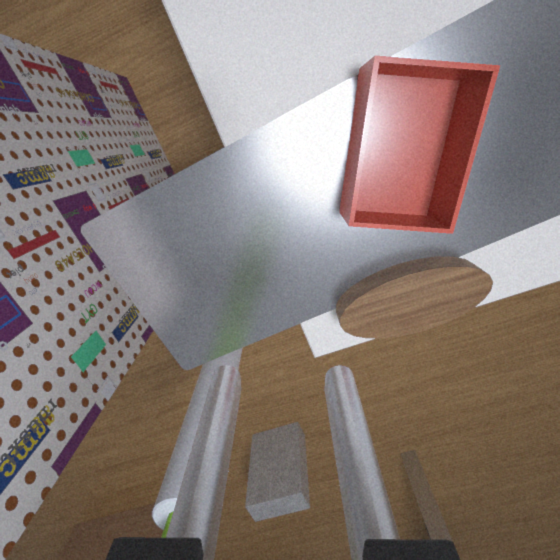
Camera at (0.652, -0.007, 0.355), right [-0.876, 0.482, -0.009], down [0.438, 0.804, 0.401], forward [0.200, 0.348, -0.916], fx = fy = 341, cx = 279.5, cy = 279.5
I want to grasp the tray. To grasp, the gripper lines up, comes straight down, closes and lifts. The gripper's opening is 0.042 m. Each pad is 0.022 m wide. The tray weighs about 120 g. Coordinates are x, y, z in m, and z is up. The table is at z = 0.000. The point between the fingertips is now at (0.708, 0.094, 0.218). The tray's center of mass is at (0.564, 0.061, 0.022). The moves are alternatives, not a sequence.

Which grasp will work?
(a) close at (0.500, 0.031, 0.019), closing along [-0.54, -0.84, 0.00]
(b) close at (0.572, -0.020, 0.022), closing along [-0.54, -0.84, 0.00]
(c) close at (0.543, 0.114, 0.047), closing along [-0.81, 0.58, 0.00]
(c)
